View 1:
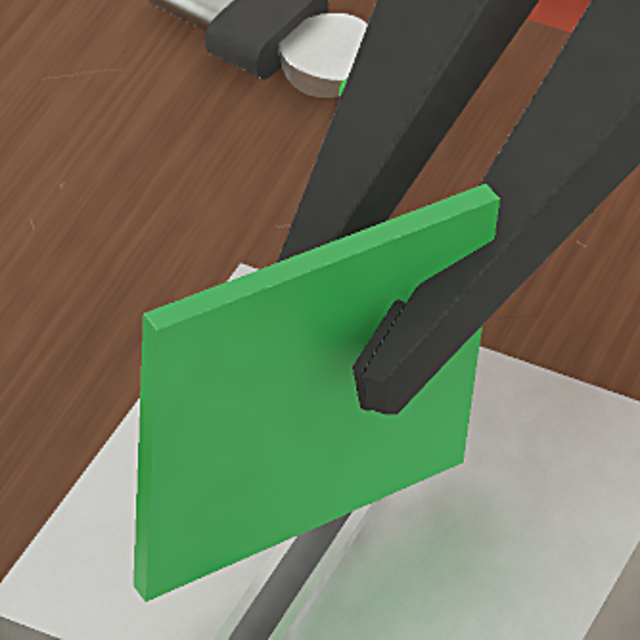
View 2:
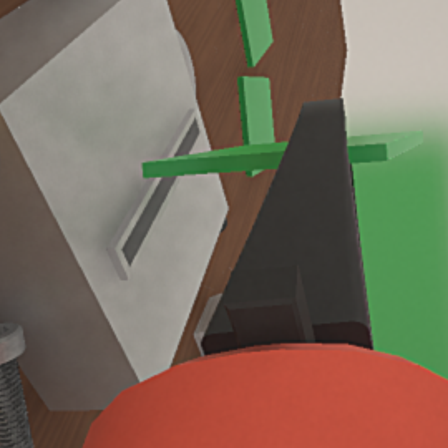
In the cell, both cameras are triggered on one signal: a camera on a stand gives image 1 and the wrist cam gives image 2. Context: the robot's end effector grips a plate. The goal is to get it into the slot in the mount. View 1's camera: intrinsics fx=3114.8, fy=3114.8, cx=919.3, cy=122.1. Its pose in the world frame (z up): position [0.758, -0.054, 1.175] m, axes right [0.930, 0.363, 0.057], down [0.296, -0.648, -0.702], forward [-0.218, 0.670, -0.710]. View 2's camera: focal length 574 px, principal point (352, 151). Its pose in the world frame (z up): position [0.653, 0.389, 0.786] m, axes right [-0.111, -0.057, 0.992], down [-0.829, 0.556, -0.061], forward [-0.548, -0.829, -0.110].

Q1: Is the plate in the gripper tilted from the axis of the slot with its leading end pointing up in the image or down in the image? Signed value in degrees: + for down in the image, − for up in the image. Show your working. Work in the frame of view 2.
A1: Leading end at (202, 159)
50 mm back along its center line: (348, 147)
If it were straight, that would be at (353, 149)
The difference has a component of 2.0 px up in the image
At about 3.2 px/mm, that's 2.0 / 3.2 = 0.6 mm
Its rear end leans asin(0.6 / 50) = 1° that way, so its leading end points down in the image
So: 1
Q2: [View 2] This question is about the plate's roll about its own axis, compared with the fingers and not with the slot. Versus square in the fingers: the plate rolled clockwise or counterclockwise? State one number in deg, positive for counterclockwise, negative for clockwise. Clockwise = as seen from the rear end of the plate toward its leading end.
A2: -29
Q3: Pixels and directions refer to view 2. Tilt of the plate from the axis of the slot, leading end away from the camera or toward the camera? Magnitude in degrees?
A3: away, 9°
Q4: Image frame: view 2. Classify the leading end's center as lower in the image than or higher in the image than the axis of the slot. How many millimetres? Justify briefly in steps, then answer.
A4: Leading end at (202, 159), slot at (167, 181)
Gap along the axis ≈ 8.3 mm
Pushed straight in, it lands at (178, 160)
Its miss has a component of 19.9 px up in the image
Scale that way ≈ 3.1 px/mm
Offset = 19.9 / 3.1 = 6.4 mm
So: higher, 6.4 mm
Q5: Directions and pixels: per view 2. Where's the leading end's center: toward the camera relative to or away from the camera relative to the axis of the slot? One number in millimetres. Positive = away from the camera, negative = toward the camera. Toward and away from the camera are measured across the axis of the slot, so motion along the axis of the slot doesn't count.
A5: 9.3
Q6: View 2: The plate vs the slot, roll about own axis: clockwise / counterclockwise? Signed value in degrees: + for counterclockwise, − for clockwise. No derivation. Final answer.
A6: -30
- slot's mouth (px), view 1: (337, 505)
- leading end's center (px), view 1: (303, 523)
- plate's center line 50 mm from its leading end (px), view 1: (320, 330)
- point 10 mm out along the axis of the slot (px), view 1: (333, 471)
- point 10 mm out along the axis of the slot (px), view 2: (198, 179)
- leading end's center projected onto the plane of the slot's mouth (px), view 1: (307, 550)
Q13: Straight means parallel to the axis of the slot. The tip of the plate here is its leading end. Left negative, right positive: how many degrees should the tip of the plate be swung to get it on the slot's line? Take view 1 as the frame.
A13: 8°
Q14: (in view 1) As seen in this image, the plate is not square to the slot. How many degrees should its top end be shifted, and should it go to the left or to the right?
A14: 8 degrees, to the left
